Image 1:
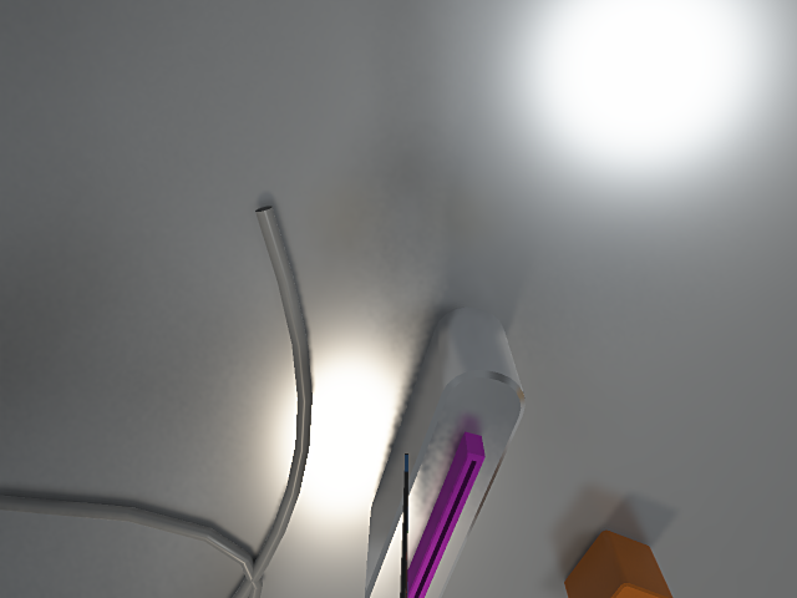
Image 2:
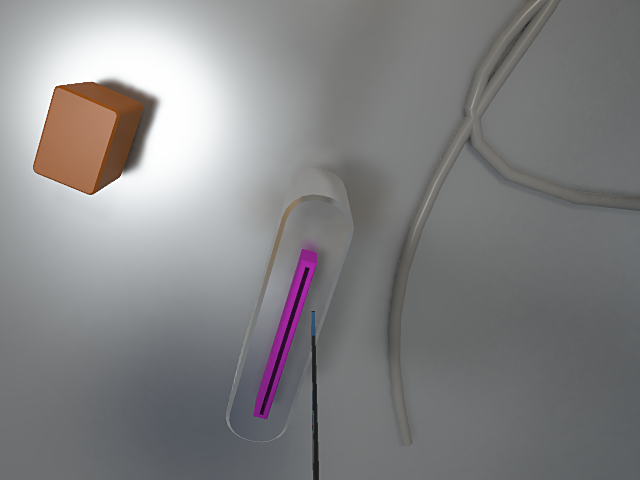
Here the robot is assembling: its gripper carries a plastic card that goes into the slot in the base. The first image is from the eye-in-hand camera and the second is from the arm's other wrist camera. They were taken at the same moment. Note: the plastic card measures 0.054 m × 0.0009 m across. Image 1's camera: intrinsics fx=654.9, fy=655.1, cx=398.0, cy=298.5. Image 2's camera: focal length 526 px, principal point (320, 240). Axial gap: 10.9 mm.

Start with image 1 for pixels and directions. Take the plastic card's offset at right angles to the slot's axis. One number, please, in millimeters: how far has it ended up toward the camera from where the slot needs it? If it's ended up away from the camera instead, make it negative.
+6.2 mm

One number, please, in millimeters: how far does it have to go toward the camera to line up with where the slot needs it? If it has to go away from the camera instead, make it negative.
-6.2 mm

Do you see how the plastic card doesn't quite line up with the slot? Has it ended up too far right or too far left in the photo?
It's ended up too far left.

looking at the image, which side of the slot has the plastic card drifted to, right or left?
left

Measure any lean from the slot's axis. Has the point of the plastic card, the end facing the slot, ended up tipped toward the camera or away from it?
Away from it

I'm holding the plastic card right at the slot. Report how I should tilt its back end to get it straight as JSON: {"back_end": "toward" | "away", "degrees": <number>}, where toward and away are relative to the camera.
{"back_end": "away", "degrees": 12}

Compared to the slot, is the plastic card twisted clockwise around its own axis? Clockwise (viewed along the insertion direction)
no

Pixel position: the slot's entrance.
(440, 539)

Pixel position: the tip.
(406, 553)

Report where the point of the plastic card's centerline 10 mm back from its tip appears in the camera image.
(405, 578)

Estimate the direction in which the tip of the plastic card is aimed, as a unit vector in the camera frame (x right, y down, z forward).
[0.03, -0.20, 0.98]

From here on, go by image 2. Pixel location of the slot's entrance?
(283, 344)

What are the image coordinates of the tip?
(313, 381)

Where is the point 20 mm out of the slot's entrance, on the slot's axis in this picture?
(279, 383)

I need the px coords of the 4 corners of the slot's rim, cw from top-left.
(304, 269), (308, 270), (263, 412), (260, 411)

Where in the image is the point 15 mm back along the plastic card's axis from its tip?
(314, 423)

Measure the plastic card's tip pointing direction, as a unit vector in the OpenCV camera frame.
[-0.03, -0.53, 0.85]

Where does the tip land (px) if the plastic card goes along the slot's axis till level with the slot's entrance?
(313, 360)

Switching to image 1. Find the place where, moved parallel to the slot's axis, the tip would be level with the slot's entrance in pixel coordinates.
(406, 522)
